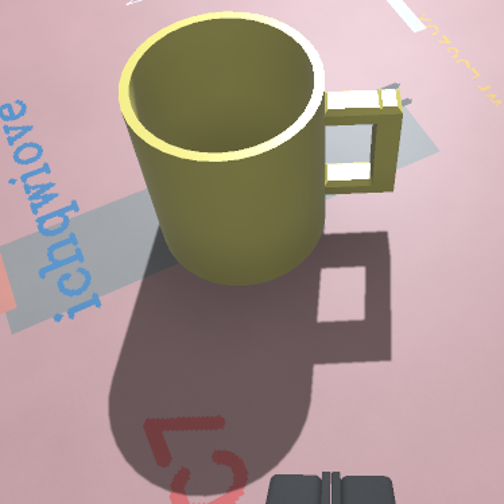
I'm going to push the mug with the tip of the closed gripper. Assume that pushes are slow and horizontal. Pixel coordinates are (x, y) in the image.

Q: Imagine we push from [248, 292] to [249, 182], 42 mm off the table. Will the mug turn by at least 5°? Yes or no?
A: No

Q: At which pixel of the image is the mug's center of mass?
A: [252, 162]

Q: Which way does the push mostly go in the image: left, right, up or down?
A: up
